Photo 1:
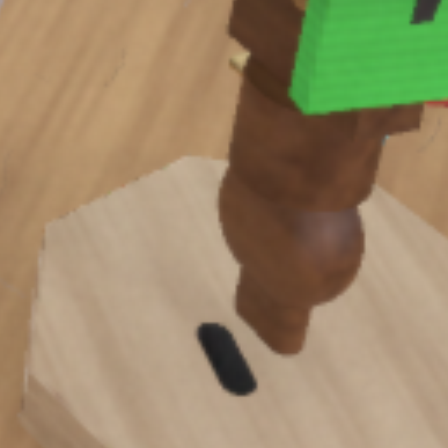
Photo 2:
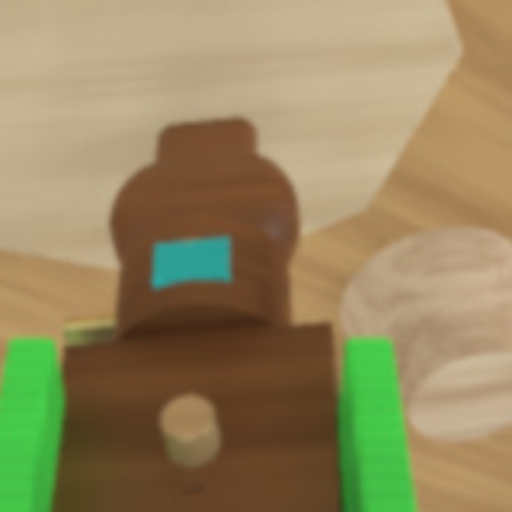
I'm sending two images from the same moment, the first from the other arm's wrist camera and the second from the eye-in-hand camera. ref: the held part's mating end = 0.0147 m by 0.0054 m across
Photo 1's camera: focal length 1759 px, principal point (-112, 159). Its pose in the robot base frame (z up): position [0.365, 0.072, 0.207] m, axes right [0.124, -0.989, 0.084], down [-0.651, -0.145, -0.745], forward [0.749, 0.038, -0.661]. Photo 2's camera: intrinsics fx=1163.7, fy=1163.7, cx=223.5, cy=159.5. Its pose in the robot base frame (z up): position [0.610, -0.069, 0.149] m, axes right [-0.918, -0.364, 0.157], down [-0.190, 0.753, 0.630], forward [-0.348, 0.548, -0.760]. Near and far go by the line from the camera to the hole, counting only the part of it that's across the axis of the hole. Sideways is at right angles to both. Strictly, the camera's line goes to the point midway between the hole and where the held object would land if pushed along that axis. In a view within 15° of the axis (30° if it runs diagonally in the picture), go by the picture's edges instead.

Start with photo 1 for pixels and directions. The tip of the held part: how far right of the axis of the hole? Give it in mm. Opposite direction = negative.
4.4
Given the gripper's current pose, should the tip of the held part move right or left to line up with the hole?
left
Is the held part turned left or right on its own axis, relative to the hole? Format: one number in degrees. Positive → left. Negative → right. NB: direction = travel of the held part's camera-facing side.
-7.6
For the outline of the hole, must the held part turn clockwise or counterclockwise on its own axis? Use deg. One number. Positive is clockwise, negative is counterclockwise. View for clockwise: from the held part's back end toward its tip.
7.6
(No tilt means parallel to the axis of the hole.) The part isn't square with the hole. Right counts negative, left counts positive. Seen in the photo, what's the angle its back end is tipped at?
5.1°
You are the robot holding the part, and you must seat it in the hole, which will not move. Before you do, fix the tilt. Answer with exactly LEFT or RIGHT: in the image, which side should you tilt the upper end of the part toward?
RIGHT
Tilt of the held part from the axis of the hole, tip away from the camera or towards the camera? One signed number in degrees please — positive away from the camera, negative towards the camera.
-7.5
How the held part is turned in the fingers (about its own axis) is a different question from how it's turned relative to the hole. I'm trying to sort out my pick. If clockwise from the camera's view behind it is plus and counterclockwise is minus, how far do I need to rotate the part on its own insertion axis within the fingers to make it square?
7.6°
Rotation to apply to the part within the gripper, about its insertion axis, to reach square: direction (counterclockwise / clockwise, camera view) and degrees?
clockwise, 7.6°
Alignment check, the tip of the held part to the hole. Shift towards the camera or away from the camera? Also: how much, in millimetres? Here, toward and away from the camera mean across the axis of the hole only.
towards, 3.8 mm
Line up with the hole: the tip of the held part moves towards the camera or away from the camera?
towards
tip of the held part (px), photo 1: (267, 327)
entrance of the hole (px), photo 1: (225, 358)
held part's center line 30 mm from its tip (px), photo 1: (302, 160)
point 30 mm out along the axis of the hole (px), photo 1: (270, 215)
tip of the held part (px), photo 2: (207, 134)
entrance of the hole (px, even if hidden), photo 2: (205, 142)
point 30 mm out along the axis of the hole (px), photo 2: (238, 282)
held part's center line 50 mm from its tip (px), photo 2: (202, 409)
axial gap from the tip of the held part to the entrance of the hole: 5.3 mm
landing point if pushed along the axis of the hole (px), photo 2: (201, 112)
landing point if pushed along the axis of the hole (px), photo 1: (259, 351)
